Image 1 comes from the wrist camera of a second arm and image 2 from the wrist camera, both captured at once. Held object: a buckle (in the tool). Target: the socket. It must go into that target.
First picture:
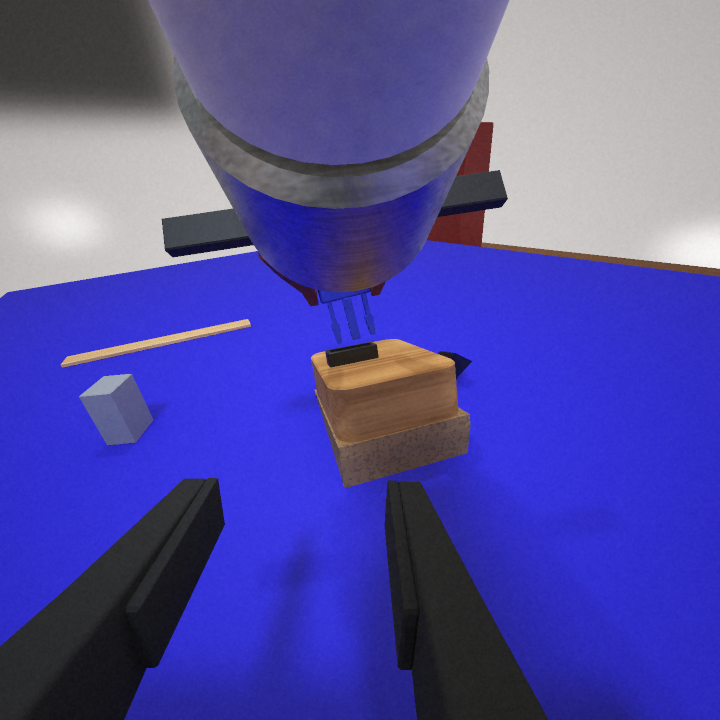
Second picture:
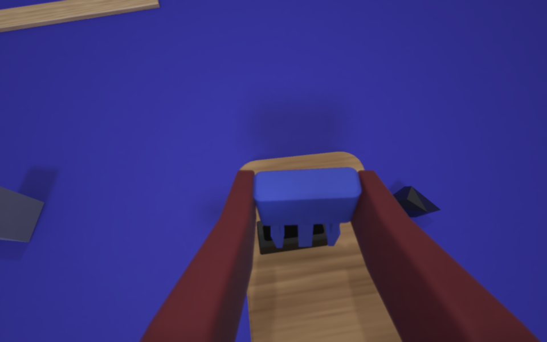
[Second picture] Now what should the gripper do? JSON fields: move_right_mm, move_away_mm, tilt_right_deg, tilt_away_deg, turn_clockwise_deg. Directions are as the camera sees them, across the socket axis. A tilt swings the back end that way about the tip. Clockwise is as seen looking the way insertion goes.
{"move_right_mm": -5.3, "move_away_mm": 5.9, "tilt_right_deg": 5, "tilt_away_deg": 3, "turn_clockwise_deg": -8}
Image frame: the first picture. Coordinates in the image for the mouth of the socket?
(350, 347)
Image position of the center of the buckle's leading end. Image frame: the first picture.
(356, 338)
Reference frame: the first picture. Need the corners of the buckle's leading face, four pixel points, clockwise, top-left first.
(337, 341), (373, 332), (375, 334), (337, 344)
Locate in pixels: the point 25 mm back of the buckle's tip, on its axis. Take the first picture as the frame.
(345, 296)
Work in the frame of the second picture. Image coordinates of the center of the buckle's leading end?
(304, 238)
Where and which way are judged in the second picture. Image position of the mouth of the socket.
(293, 229)
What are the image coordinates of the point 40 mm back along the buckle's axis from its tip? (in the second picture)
(305, 186)
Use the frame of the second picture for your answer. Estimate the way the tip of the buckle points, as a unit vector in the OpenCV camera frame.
[0.08, 0.56, 0.82]
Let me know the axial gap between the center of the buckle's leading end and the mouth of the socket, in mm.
6 mm
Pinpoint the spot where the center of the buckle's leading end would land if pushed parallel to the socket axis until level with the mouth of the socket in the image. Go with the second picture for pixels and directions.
(303, 244)
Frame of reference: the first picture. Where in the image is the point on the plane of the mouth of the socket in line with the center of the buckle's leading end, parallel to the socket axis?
(357, 348)
